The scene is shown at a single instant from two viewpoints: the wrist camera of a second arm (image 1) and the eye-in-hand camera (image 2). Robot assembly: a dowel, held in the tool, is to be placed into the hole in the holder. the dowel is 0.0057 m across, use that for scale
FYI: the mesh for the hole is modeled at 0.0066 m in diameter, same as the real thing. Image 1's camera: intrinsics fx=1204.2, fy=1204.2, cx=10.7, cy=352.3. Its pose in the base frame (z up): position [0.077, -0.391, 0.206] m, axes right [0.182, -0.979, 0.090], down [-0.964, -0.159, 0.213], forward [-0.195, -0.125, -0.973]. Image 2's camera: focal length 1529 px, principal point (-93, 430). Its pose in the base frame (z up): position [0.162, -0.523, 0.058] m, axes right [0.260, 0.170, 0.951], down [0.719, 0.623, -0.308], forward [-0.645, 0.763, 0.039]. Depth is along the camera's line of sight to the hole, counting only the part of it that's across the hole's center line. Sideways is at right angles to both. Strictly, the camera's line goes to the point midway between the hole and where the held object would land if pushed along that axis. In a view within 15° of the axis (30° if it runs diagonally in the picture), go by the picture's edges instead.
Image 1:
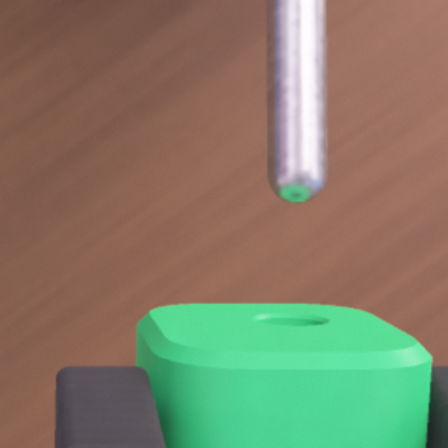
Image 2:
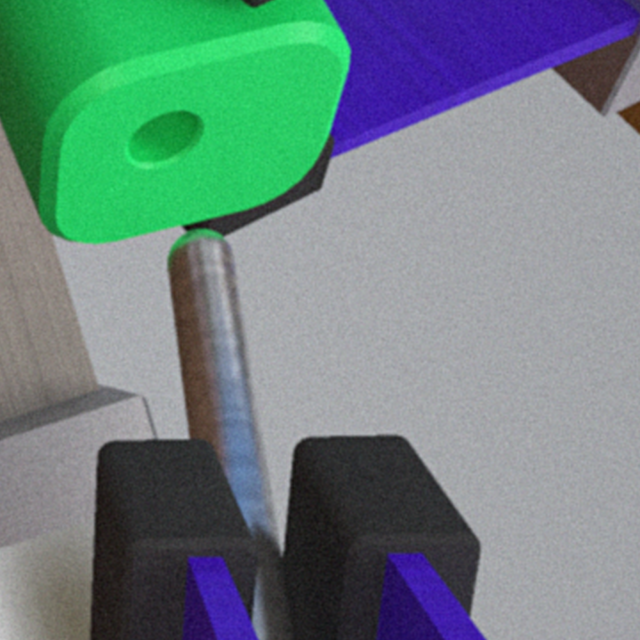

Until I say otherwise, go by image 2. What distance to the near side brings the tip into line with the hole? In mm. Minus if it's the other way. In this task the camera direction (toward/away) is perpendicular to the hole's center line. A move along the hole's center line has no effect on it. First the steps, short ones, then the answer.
Image 2: tip at (197, 236), hole at (164, 140)
Image 1: tip at (297, 202), hole at (290, 319)
Let g be the gap along the axis, d the offset away from image 2's camera, and s the offset to the right in image 2
s ≈ -1.0 mm
In image 2 it looks 8.5 mm out along the axis: 0.81 g + 0.59 d = 8.5
In image 1 it looks 0.1 mm across the axis (right is positive): -0.82 d + 0.58 s = 0.1
Solving: g = 11.1 mm, d = -0.8 mm
Final answer: -0.8

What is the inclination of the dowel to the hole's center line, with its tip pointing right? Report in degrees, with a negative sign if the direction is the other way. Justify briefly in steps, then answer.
Tip at (197, 236)
20 mm back along its center line: (226, 439)
If it were straight, that would be at (289, 431)
The difference has a component of 59.9 px left
At about 13.02 px/mm, that's 59.9 / 13.02 = 4.6 mm
Its back end leans asin(4.6 / 20) = 13° that way, so its tip points right
Final answer: 13

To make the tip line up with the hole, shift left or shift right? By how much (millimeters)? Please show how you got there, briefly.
Tip at (197, 236), hole at (164, 140)
Gap along the axis ≈ 11.2 mm
Pushed straight in, it lands at (151, 140)
Its miss has a component of 11.9 px left
Scale that way ≈ 11.56 px/mm
Offset = 11.9 / 11.56 = 1.0 mm
Final answer: 1.0 mm right
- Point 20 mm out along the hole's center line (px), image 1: (300, 109)
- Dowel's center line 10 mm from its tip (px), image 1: (296, 100)
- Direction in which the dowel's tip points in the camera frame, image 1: [-0.01, 1.00, -0.06]
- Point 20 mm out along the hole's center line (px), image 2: (249, 317)
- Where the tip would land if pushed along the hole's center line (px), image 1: (292, 317)
